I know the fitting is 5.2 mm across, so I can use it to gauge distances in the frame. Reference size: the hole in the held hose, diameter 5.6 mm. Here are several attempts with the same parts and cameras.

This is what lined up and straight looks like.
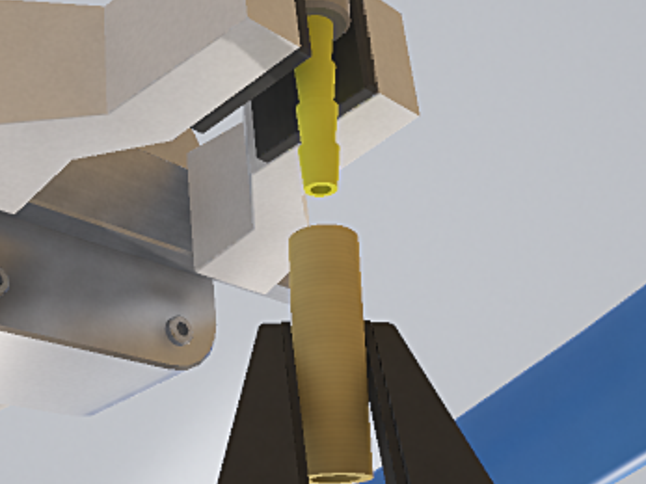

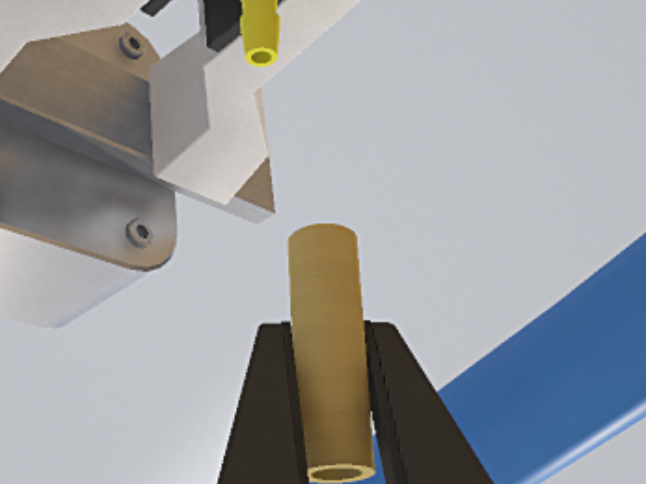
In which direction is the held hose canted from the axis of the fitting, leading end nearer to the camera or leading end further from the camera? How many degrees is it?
Further, 3°
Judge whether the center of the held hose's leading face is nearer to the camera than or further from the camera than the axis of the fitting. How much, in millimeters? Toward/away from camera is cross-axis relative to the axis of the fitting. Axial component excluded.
Further, 2.6 mm
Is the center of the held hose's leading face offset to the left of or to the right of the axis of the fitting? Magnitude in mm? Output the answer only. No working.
Right, 6.5 mm
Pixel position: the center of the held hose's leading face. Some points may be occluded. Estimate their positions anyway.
(322, 238)
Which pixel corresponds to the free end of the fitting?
(261, 57)
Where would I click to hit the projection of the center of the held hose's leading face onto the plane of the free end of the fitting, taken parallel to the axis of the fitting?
(313, 66)

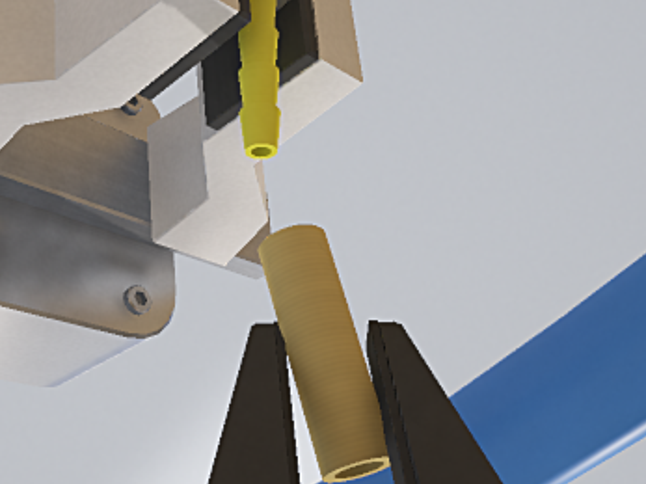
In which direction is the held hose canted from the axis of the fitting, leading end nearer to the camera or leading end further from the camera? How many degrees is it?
Further, 4°
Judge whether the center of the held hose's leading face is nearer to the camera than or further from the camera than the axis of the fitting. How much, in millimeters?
Nearer, 0.4 mm
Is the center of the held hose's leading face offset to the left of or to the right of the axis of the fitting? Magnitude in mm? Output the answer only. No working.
Right, 3.3 mm
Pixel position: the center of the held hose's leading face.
(291, 240)
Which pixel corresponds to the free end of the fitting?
(261, 151)
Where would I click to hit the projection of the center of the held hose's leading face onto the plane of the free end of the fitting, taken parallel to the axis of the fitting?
(287, 149)
